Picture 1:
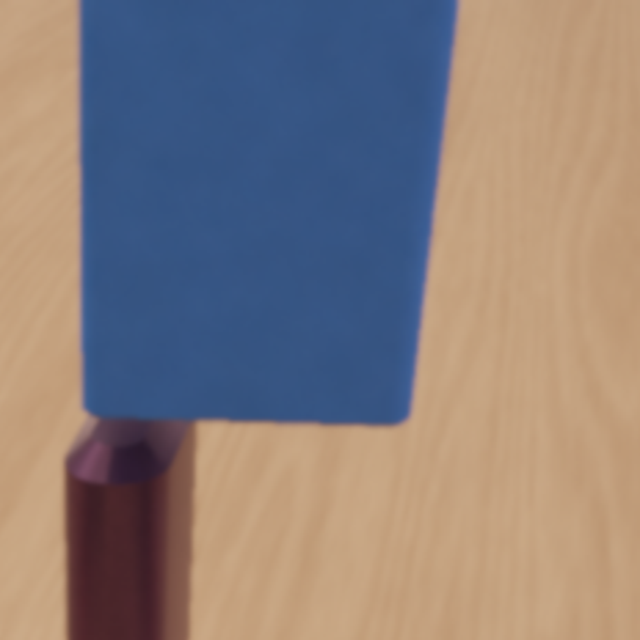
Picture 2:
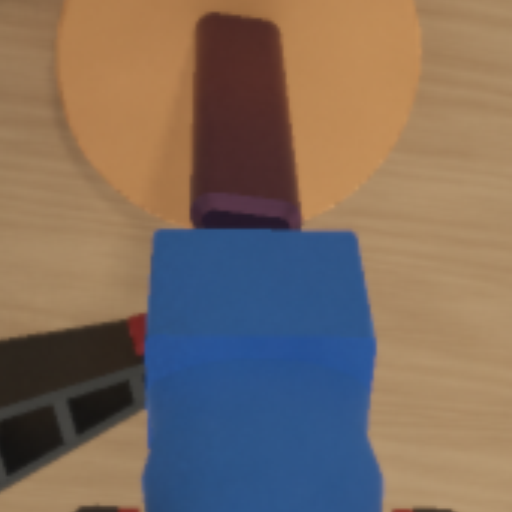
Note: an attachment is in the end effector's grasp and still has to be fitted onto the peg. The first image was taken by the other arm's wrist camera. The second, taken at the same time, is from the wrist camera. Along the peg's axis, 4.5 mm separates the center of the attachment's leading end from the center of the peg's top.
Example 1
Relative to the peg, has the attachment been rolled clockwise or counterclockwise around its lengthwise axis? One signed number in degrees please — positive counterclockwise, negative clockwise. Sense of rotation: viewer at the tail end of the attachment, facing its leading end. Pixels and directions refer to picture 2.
7

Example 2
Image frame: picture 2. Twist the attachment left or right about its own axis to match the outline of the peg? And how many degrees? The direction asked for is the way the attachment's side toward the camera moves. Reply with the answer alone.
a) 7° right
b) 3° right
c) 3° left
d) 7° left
a

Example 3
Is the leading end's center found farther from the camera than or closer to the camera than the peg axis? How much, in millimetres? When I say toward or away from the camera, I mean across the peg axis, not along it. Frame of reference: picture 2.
Farther, 7 mm

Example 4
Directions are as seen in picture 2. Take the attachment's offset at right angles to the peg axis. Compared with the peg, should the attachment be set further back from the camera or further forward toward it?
Further forward

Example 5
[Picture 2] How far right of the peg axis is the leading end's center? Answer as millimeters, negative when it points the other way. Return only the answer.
1

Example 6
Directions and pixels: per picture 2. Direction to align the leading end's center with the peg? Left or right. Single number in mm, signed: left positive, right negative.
1

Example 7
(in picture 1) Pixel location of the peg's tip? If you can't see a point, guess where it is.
(133, 406)

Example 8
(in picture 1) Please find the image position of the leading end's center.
(250, 333)

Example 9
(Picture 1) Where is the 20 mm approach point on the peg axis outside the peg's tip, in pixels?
(137, 73)

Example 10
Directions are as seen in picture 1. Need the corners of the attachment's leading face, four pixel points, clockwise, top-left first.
(122, 257), (393, 261), (412, 430), (78, 420)

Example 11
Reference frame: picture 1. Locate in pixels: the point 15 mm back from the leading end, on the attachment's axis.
(264, 78)

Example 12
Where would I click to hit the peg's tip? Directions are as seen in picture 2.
(246, 224)

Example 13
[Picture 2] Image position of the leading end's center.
(253, 288)

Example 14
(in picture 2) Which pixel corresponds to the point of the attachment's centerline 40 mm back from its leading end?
(262, 482)

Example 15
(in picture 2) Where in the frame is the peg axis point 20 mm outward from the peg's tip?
(249, 306)

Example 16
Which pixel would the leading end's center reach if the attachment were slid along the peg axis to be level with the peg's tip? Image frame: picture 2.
(252, 270)

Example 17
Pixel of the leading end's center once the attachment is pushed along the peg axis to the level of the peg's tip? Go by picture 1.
(246, 402)
